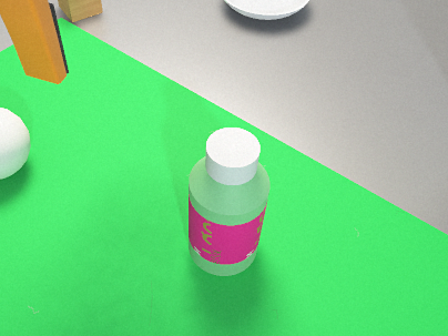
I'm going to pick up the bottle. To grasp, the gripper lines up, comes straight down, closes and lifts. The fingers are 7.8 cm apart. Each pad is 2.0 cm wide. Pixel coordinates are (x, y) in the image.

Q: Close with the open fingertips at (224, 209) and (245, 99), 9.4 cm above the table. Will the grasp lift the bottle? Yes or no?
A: Yes
